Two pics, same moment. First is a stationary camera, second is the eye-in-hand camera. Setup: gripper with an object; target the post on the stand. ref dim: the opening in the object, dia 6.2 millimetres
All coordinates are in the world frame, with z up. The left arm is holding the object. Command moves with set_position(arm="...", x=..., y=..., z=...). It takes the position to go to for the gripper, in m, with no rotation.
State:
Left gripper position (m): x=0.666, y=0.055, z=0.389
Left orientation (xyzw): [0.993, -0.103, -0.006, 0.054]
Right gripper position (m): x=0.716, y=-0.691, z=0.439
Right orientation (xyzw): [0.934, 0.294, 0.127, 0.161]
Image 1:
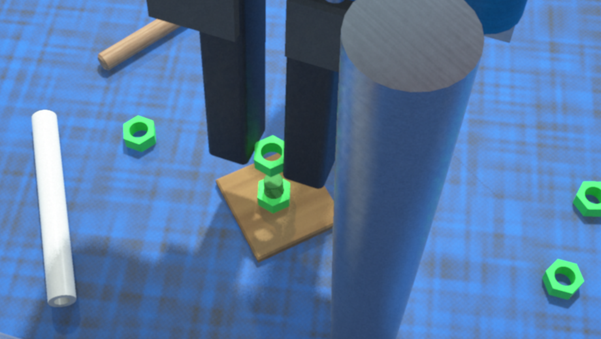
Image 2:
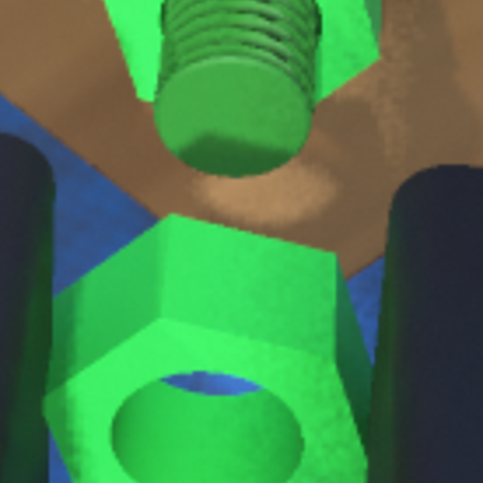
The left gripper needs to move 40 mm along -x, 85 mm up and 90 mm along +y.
set_position(arm="left", x=0.626, y=0.145, z=0.474)
